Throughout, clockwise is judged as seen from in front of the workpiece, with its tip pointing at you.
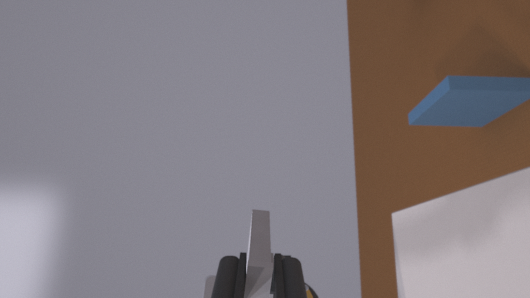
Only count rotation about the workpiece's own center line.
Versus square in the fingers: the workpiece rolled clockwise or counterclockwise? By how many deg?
Counterclockwise, 4.8°
